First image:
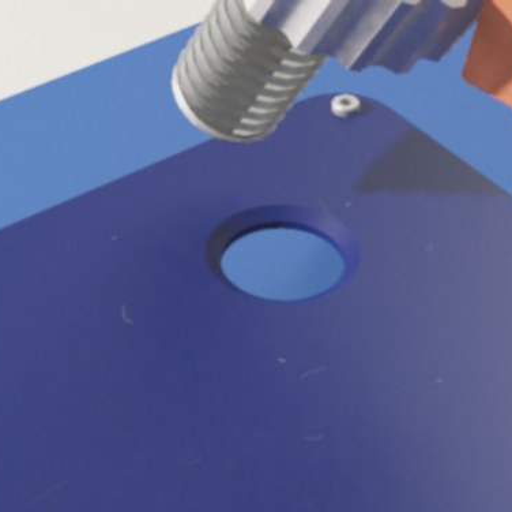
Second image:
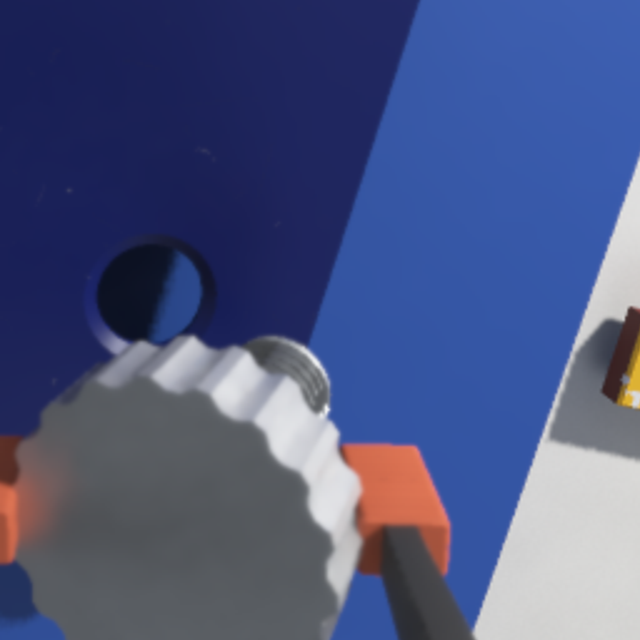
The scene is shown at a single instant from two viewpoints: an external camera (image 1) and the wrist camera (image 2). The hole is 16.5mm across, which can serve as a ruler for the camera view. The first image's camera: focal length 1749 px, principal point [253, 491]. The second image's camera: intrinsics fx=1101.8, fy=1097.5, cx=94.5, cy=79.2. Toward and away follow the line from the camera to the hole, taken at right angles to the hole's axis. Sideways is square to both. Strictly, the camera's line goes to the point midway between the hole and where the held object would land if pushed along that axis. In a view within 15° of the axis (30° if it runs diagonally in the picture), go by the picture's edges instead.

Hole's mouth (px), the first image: [283, 251]
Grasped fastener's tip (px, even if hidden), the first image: [224, 96]
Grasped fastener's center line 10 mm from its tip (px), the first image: [255, 52]
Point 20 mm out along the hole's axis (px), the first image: [287, 124]
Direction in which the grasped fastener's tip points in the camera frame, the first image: [-0.42, 0.39, 0.82]
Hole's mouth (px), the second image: [150, 298]
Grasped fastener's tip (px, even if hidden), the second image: [278, 386]
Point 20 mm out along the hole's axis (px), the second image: [169, 347]
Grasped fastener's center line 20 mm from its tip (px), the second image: [235, 445]
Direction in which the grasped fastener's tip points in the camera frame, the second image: [0.43, -0.13, 0.90]
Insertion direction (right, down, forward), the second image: [-0.08, -0.13, 0.99]
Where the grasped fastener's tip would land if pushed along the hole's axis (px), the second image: [260, 355]
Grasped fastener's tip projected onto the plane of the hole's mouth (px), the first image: [223, 169]
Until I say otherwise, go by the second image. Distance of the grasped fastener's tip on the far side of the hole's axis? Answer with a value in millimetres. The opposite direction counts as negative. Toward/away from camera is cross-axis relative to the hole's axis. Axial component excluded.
+16.2
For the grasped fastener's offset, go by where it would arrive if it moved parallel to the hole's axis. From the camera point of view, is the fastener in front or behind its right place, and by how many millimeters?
Behind, 16.2 mm
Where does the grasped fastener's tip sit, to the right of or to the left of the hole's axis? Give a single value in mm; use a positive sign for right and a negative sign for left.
+11.2
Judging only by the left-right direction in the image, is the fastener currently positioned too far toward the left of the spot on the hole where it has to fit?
No
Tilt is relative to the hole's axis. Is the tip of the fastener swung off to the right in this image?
Yes.
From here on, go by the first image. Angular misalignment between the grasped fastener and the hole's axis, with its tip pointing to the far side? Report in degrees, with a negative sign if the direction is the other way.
+18
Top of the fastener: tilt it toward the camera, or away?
Away
